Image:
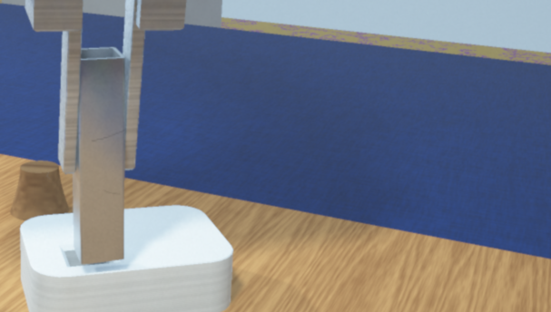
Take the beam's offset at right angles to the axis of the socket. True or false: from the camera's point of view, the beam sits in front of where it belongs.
True
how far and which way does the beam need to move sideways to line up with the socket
3.3 mm left
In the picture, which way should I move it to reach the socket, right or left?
left
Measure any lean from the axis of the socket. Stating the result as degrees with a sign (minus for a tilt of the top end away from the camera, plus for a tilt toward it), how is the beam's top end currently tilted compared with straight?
+2°
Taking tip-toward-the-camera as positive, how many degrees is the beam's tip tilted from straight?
-2 degrees
